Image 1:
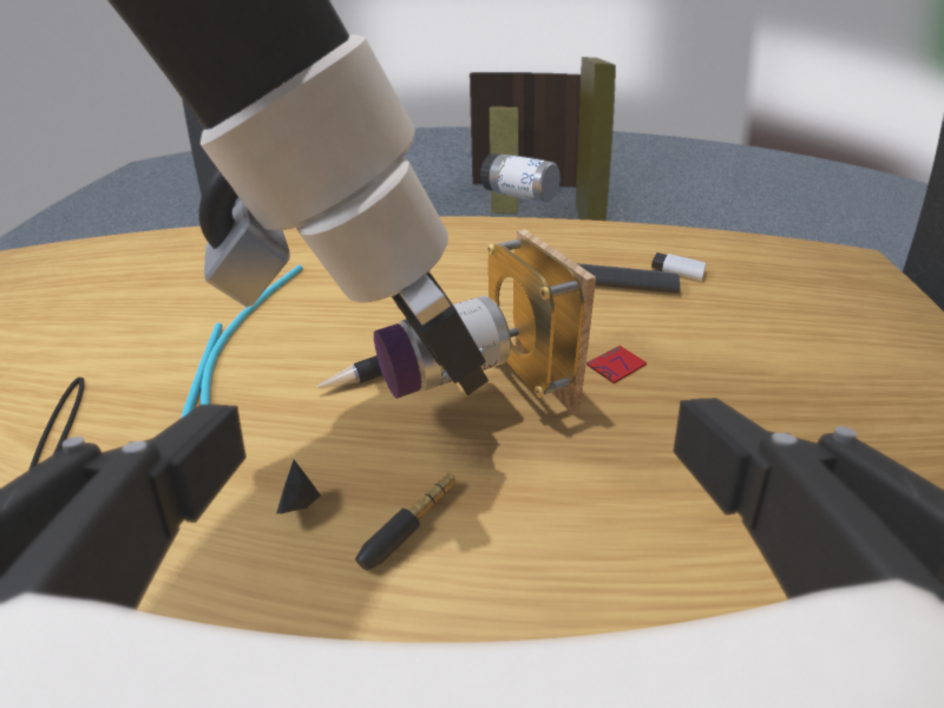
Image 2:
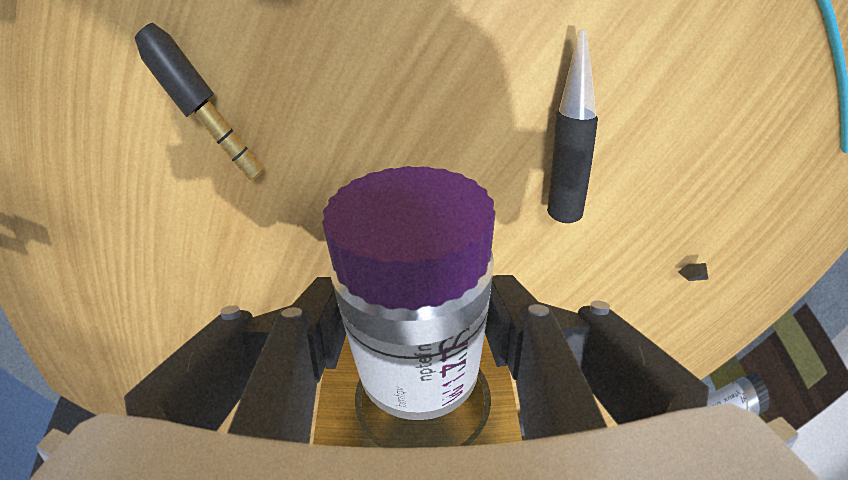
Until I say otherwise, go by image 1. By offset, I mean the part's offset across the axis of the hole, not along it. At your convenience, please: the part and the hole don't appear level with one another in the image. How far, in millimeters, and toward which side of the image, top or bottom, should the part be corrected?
Toward the top, 3.7 mm

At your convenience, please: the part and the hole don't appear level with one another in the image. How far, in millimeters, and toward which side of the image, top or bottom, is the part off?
Toward the bottom, 3.7 mm

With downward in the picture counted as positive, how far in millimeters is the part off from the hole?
+3.7 mm

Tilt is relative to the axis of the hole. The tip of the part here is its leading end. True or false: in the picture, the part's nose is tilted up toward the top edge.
True

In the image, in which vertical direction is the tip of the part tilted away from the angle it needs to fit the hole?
Up

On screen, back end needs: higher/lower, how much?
Higher, 2°

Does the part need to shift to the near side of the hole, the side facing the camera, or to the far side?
near

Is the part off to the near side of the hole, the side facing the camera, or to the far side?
far
